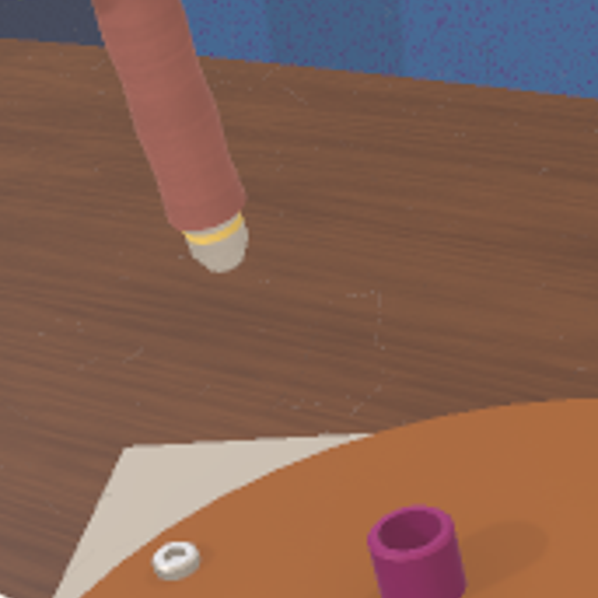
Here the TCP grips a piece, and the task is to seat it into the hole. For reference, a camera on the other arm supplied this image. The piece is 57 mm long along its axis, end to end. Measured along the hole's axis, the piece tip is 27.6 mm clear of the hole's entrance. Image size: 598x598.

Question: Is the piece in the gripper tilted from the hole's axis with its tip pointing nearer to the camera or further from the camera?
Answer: further

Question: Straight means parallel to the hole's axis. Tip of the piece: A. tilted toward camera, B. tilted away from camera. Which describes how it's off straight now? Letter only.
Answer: B

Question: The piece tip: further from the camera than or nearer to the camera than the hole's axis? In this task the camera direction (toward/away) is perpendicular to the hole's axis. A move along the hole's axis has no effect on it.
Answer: further

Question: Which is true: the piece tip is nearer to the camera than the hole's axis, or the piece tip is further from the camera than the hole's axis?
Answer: further

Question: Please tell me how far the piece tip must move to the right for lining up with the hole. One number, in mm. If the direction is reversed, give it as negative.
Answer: 12.0

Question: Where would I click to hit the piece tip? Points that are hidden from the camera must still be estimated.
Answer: (225, 260)

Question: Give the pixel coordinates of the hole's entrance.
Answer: (410, 530)

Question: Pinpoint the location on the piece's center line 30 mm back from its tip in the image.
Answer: (141, 18)

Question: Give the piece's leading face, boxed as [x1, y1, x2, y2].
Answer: [207, 248, 243, 272]

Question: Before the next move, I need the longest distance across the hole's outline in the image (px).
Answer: 65 px

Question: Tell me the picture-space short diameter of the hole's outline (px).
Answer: 38 px

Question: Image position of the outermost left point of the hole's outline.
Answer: (378, 538)

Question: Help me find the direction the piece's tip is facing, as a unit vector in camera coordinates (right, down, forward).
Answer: [0.21, 0.73, 0.65]

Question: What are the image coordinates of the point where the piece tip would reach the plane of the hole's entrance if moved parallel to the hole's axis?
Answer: (282, 471)
